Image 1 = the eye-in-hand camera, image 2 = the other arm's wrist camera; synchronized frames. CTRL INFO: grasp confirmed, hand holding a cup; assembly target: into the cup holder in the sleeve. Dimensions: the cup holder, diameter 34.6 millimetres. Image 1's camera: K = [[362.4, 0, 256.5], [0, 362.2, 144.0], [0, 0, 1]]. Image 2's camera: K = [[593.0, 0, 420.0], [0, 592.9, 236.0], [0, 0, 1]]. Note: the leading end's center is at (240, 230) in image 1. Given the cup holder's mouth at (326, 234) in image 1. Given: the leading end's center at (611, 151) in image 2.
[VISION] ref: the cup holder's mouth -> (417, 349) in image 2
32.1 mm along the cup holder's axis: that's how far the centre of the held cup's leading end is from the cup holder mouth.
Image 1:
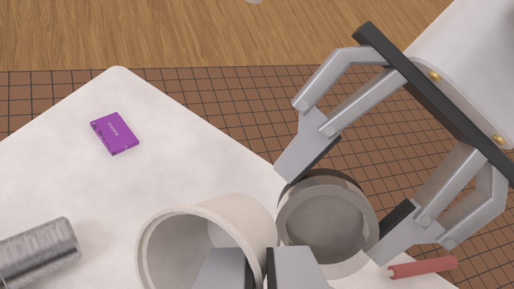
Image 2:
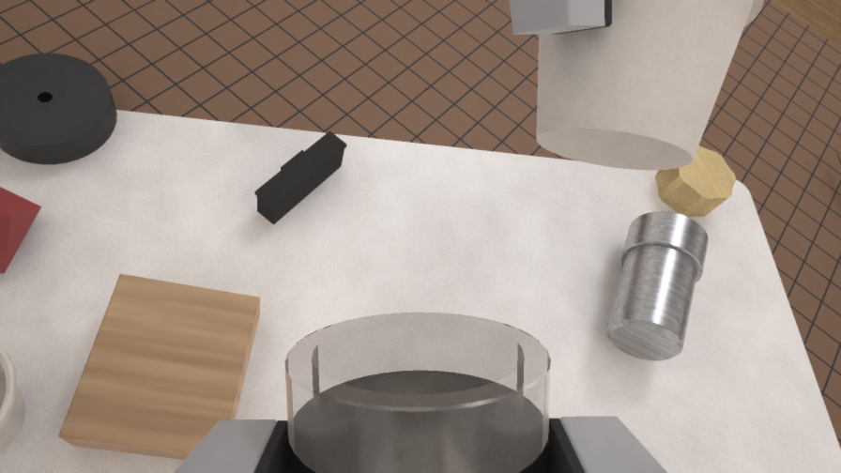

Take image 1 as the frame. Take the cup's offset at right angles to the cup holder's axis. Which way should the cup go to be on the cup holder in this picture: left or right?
right

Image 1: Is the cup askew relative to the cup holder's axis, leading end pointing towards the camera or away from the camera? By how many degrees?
towards, 1°

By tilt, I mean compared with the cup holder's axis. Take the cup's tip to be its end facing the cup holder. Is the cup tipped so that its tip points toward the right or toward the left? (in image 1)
Its tip points toward the right.

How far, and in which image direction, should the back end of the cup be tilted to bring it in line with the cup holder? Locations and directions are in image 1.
17° to the right

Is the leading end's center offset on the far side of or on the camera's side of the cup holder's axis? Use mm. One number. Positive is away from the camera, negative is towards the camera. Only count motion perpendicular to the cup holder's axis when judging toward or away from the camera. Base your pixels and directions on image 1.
-15.3

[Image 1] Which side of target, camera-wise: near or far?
Near.
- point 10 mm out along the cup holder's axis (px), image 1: (328, 246)
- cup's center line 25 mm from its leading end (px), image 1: (199, 270)
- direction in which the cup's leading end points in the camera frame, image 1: [0.39, -0.21, 0.90]
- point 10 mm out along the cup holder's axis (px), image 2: (417, 291)
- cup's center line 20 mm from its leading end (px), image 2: (633, 39)
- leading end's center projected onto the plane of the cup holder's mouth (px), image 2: (603, 329)
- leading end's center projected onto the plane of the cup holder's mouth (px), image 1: (251, 195)
